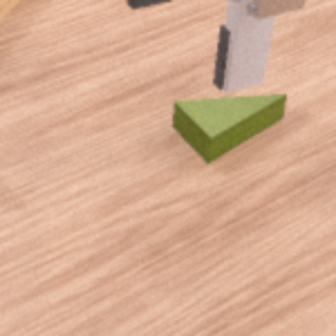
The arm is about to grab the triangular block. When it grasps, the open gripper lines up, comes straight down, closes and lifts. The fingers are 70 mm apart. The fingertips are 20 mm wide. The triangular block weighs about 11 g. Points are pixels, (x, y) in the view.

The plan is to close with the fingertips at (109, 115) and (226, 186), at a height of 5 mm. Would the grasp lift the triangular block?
No
